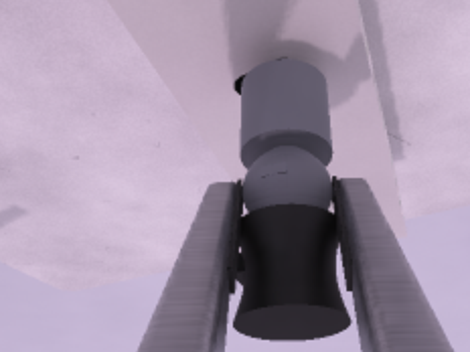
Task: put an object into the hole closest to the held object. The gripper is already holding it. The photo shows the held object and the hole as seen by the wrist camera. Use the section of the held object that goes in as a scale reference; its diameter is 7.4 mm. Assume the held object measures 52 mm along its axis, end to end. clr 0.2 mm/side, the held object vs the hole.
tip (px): (283,68)
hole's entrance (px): (252,85)
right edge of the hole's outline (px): (270,84)
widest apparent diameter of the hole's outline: 37 px
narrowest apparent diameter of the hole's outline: 24 px
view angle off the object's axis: 48°
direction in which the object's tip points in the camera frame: [-0.02, -0.83, 0.55]
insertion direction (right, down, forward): [-0.05, -0.83, 0.55]
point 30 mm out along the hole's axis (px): (256,212)
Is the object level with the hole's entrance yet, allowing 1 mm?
yes
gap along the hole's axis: 0 mm
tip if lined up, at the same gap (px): (252,86)
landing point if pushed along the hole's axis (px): (283,68)
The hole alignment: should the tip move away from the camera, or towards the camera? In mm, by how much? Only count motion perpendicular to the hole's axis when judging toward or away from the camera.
away, 5 mm
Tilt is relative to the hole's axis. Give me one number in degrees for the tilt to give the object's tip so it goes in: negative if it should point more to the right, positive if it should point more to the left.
+2°
